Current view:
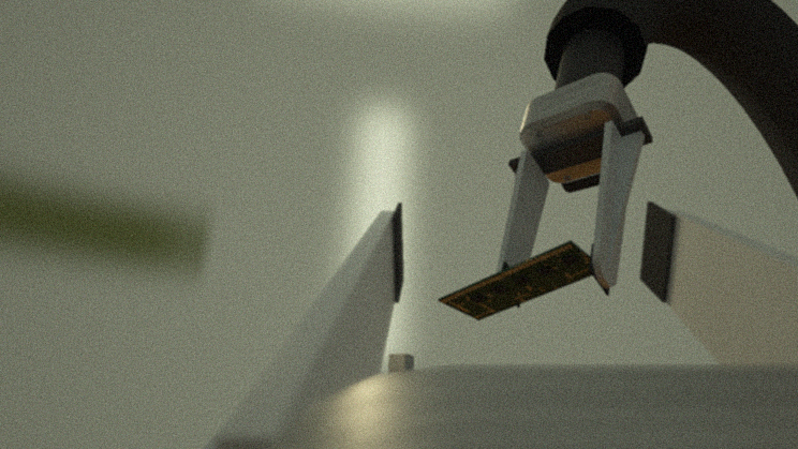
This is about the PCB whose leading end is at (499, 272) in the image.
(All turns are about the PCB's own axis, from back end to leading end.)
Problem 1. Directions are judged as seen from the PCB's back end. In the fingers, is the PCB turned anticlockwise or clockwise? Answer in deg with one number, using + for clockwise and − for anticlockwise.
+13
